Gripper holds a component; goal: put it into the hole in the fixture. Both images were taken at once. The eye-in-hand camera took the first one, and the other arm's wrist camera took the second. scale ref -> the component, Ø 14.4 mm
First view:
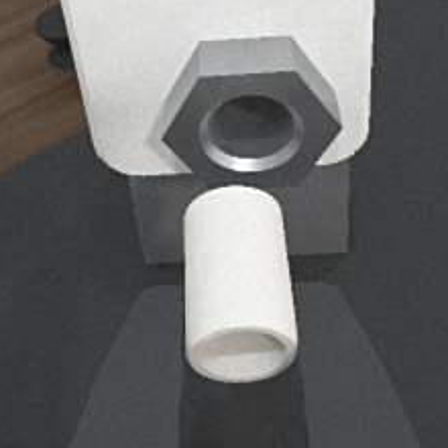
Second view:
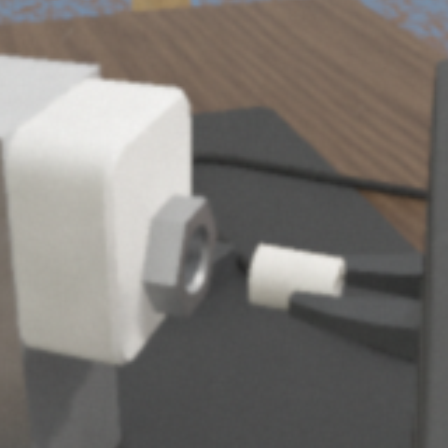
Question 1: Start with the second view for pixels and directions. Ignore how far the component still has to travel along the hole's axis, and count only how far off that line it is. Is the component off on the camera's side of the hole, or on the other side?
the camera's side
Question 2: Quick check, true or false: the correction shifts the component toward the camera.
False
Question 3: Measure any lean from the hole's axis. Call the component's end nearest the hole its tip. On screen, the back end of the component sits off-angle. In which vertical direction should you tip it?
Up
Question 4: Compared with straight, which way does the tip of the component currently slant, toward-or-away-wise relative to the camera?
Toward the camera
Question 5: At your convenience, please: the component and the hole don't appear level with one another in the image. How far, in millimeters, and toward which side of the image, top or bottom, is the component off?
Toward the bottom, 1.6 mm
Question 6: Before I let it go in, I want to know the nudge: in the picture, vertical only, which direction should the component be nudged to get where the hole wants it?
Up
